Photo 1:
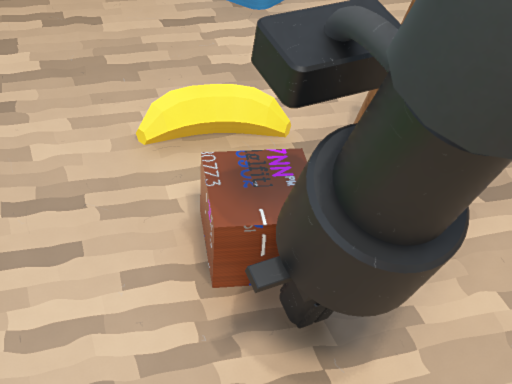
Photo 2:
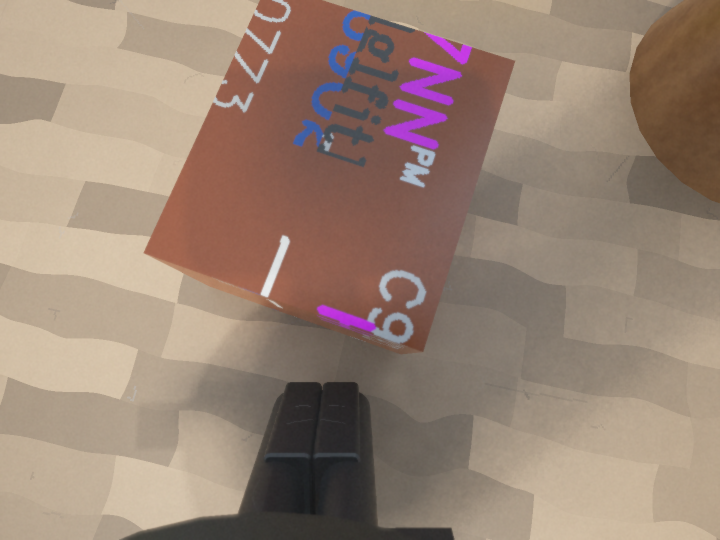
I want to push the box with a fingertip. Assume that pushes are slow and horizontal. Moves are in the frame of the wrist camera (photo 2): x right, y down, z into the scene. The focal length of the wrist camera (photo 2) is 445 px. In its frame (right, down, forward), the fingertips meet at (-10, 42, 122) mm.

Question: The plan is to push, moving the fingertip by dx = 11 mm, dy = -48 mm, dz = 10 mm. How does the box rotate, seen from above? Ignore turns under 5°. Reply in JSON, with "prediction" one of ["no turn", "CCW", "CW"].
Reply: {"prediction": "CCW"}
